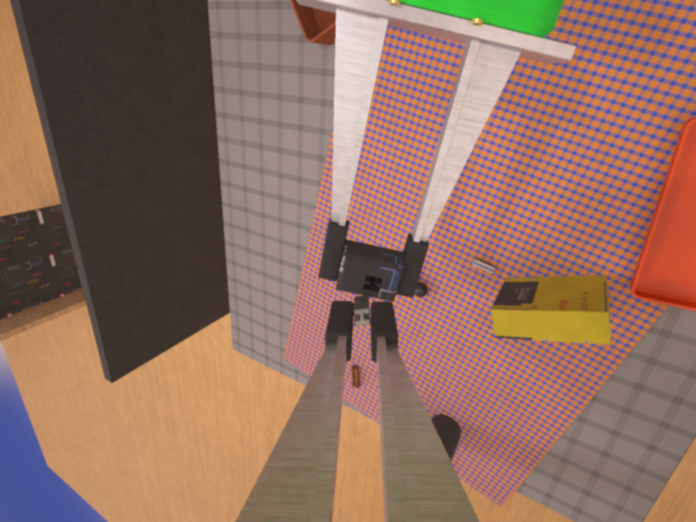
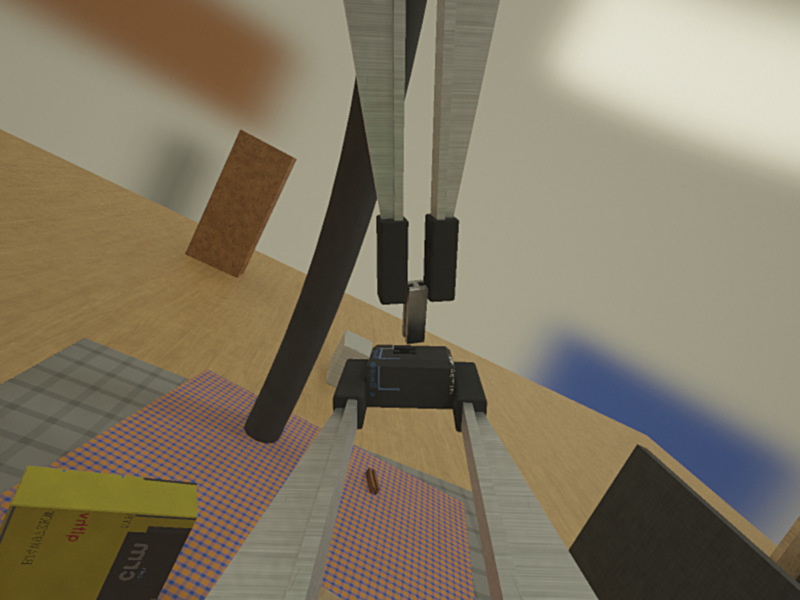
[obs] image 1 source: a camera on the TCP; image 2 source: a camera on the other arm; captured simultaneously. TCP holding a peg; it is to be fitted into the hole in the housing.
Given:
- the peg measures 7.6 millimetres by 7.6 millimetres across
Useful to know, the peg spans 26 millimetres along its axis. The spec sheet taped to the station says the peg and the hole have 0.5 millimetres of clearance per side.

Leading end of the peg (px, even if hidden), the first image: (362, 302)
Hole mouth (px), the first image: (373, 284)
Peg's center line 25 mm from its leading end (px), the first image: (361, 317)
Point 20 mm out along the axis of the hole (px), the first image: (372, 307)
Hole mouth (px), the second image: (404, 350)
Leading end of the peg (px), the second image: (413, 339)
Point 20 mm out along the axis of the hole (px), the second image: (405, 299)
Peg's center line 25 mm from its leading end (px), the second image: (415, 285)
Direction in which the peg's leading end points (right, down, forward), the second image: [-0.04, 0.87, 0.48]
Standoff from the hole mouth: 1.5 mm
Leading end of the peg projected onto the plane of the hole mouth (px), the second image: (412, 342)
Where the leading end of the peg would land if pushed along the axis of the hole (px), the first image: (362, 300)
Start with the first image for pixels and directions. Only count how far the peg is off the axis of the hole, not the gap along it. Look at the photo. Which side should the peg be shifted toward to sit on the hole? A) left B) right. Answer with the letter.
B
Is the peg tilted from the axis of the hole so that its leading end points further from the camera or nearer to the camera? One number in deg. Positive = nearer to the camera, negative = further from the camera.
-19.2
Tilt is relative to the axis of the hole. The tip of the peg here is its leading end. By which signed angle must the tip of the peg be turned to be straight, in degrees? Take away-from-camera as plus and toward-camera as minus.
-19.2°
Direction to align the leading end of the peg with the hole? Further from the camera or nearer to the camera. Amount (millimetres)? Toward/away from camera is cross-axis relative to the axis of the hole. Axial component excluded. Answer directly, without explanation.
Nearer, 10.7 mm
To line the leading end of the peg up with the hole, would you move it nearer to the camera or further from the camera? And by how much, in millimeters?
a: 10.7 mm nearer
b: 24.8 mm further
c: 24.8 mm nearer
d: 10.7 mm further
a
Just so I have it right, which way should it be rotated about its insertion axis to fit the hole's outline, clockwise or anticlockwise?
Clockwise
